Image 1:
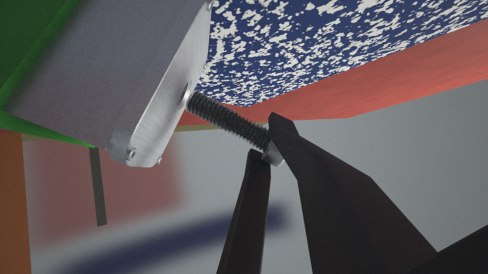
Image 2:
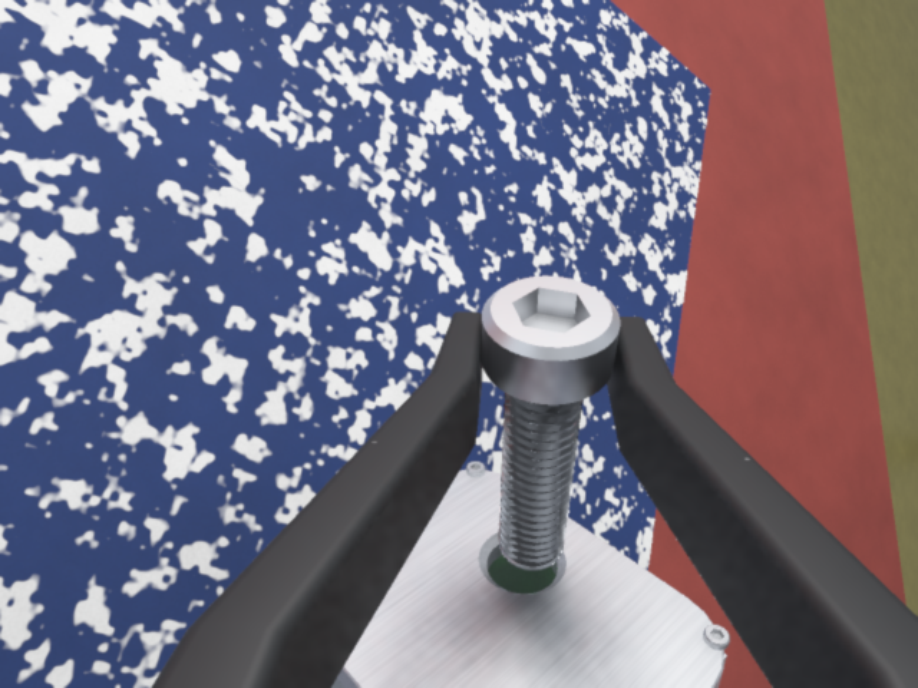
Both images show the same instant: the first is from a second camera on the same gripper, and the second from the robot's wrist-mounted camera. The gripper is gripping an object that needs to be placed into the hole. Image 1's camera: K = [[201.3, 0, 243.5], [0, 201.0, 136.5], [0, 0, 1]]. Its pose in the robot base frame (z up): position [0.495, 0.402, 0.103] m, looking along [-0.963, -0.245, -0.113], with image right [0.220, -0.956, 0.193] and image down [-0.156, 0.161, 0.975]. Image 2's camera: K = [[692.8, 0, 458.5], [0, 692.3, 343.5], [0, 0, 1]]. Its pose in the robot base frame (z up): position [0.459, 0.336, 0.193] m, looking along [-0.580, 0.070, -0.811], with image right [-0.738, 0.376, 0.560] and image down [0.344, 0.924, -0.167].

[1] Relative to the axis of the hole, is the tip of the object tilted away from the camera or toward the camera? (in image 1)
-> away

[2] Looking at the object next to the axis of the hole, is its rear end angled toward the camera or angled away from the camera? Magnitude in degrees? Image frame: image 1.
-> 8° toward

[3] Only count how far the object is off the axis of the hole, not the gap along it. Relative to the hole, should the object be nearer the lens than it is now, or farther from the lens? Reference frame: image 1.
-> Nearer

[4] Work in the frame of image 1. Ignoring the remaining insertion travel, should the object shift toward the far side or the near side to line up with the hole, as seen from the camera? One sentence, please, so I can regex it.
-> It should shift toward the near side.

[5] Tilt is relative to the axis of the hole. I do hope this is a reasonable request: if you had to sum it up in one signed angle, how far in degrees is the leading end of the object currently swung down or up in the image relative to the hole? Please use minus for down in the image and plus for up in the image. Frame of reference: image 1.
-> +4°

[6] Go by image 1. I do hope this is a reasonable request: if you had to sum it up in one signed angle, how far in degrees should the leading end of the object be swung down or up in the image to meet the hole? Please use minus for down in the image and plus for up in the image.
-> -4°
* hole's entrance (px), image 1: [185, 95]
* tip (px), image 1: [191, 100]
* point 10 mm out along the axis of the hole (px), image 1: [199, 101]
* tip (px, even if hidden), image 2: [530, 543]
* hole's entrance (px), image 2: [522, 559]
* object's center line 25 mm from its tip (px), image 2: [536, 475]
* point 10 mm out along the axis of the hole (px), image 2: [523, 529]
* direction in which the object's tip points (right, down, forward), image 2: [0.01, 0.78, 0.63]
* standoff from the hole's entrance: 4.6 mm
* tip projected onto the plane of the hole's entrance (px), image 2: [529, 556]
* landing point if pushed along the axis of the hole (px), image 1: [184, 97]
